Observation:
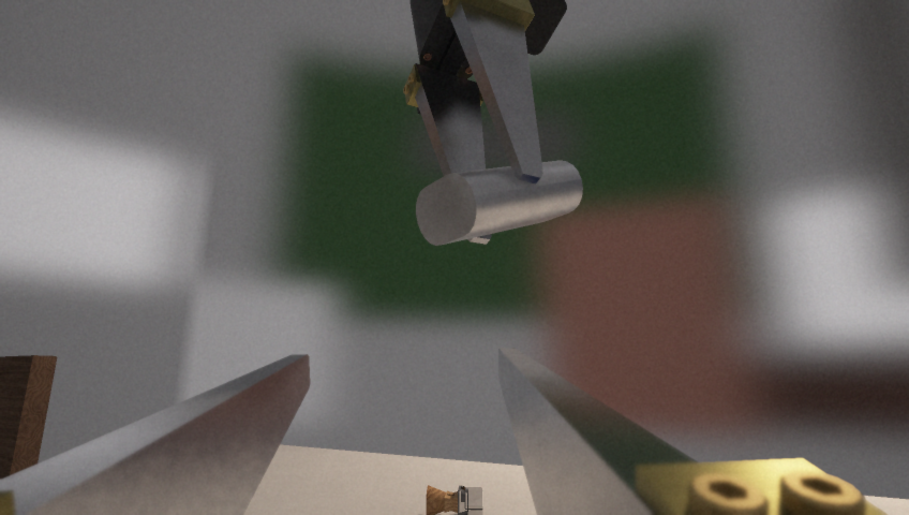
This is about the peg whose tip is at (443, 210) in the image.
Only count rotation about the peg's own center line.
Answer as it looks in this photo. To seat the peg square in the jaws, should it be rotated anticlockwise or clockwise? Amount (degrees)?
23 deg anticlockwise
